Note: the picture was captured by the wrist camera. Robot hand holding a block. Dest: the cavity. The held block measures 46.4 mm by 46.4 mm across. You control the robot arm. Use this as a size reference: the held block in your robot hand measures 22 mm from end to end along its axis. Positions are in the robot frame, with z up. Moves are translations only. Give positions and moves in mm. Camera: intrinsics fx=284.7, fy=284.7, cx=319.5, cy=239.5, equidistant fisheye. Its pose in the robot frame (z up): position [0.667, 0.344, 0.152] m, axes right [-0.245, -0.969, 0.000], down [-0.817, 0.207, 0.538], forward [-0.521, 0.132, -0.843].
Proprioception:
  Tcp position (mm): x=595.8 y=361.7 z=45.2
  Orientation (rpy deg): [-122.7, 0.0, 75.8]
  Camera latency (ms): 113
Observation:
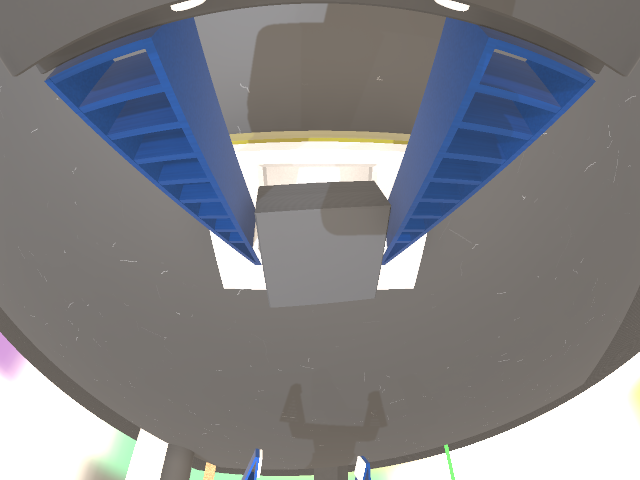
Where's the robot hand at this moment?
x=595.8 y=361.7 z=45.2
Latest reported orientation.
[-122.7, 0.0, 75.8]
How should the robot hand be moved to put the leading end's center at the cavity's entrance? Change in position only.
x=0.9 y=-0.2 z=-10.8
